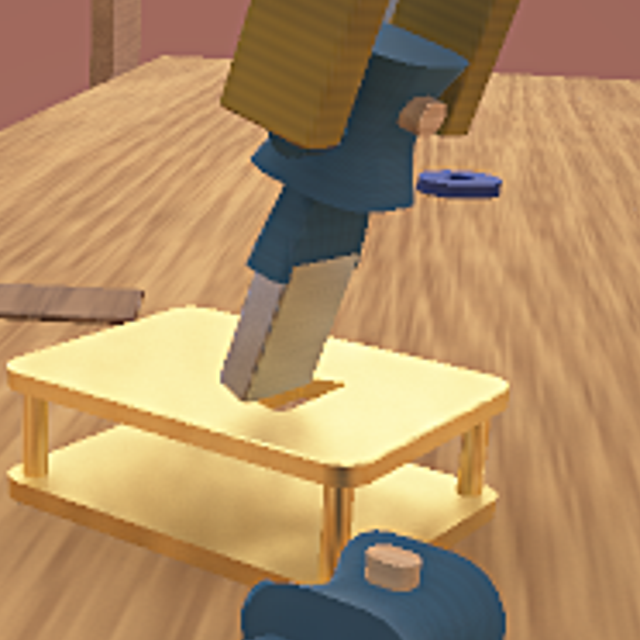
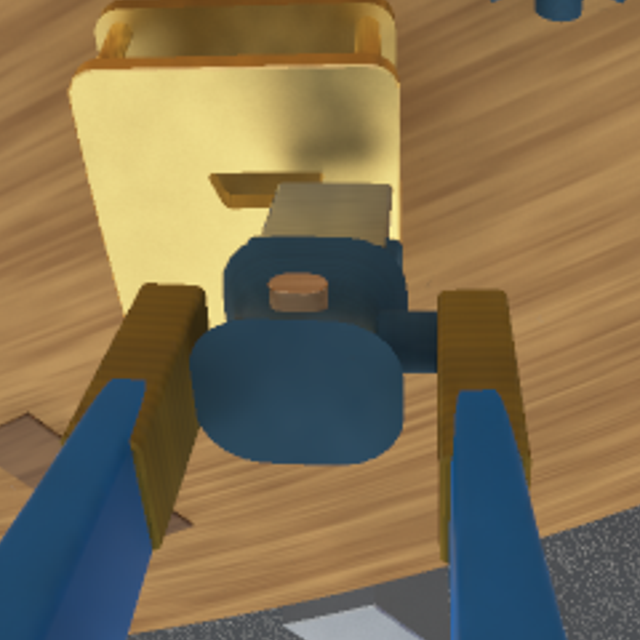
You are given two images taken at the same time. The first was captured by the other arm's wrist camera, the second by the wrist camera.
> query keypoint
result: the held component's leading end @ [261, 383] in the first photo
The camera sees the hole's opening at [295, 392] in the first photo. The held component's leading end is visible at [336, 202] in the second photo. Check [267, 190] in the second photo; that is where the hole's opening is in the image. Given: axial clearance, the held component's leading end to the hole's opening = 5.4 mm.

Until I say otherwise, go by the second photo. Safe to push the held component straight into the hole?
Not yet. Swing the held component's rear end 5° to the right and 15° further from the camera, pivoting on its leading end. Shift the held component 13.0 mm to the left and 2.8 mm further from the camera. Then guide it straight in.
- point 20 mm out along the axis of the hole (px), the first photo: [302, 285]
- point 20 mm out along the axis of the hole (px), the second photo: [259, 263]
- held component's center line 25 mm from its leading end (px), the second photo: [322, 266]
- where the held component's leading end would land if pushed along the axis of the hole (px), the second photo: [336, 184]
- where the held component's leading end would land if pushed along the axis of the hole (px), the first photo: [259, 412]
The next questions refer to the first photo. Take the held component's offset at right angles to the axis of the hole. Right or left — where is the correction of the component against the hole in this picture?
Right
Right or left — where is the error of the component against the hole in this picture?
Left
